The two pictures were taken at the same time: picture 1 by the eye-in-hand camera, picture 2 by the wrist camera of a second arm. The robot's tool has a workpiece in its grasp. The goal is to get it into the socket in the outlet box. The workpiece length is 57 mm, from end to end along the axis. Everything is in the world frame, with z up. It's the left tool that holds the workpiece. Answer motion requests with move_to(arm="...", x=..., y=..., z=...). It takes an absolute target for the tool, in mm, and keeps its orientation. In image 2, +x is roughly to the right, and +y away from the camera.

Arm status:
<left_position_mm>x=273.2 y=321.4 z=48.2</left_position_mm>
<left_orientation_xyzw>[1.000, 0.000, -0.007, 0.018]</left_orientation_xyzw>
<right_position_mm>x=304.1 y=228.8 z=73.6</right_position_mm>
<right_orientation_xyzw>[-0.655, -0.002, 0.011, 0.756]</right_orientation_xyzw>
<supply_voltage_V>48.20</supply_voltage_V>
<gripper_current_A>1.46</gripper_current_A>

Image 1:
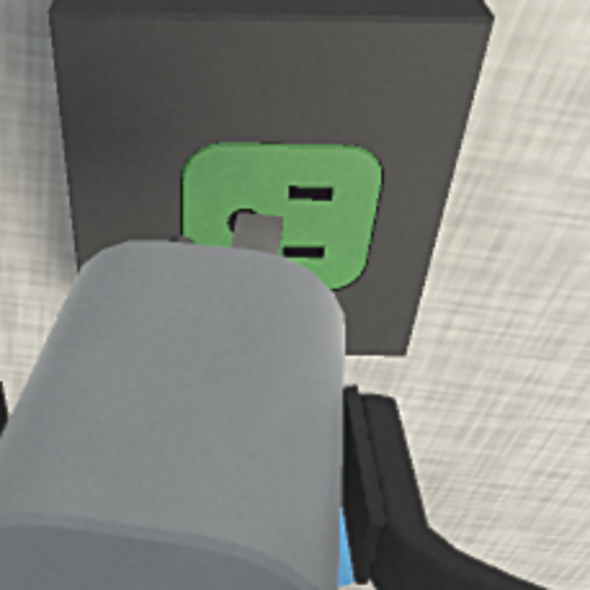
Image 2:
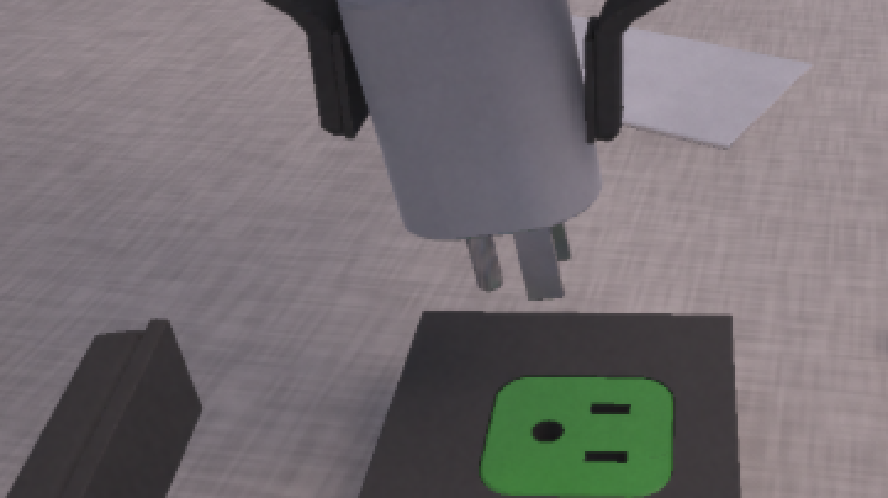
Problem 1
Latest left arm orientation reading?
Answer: [1.000, 0.000, -0.007, 0.018]
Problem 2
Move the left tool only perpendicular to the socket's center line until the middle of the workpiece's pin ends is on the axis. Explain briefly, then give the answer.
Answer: Now at x=273.2 y=321.4 z=48.2
Move by x=10.3 y=-12.4 z=0.0
x: 273.2 + 10.3 = 283.5
y: 321.4 - 12.4 = 309.0
z: 48.2 + 0.0 = 48.2
Final answer: move_to(arm="left", x=283.5, y=309.0, z=48.2)
